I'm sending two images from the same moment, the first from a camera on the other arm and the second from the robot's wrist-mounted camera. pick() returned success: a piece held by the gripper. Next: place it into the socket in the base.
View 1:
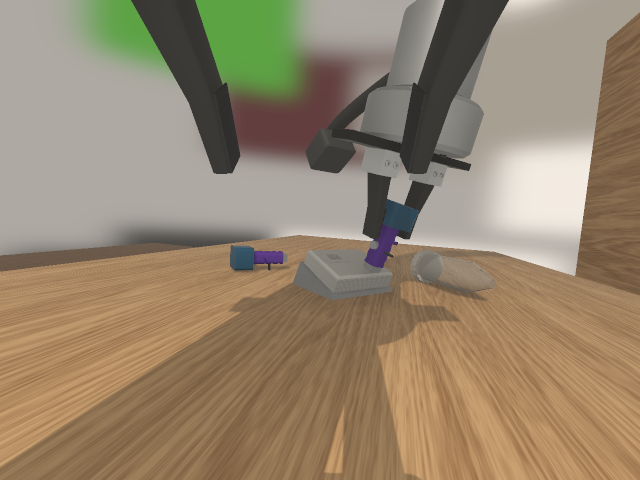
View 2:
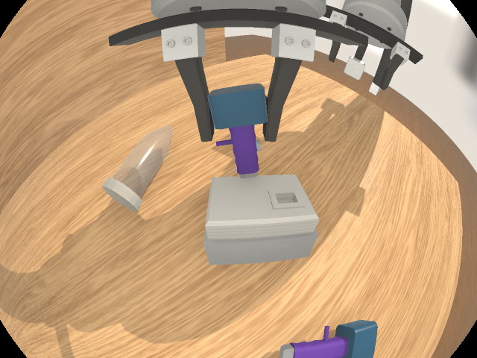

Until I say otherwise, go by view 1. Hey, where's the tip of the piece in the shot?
(371, 270)
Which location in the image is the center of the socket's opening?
(334, 256)
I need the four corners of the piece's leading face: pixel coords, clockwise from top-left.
(363, 267), (372, 268), (378, 272), (369, 271)
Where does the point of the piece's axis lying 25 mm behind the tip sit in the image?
(382, 242)
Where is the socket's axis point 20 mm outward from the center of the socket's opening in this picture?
(341, 235)
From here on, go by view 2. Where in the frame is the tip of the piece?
(248, 174)
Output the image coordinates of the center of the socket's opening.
(286, 197)
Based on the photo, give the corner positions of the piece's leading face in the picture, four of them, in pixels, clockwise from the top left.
(241, 172), (255, 170), (256, 176), (241, 178)
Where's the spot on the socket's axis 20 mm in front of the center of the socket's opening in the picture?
(291, 168)
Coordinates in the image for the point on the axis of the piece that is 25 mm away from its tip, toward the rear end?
(244, 142)
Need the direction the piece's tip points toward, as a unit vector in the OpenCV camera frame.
[0.15, 0.77, 0.62]
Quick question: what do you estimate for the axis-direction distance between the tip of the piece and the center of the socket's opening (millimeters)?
1.1
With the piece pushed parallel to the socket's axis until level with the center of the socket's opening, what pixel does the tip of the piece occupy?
(248, 175)
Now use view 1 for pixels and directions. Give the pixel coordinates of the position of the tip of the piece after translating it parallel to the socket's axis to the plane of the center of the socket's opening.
(370, 271)
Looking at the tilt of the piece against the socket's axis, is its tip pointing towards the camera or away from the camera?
towards
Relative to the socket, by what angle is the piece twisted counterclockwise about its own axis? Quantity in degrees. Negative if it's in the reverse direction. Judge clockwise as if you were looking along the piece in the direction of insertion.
-2
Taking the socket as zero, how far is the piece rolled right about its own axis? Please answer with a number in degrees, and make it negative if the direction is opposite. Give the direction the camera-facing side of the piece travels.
-2
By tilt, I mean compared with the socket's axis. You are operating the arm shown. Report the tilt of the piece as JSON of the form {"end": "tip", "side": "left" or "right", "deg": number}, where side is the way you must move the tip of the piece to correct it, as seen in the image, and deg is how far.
{"end": "tip", "side": "right", "deg": 2}
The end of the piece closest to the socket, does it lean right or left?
It leans left.
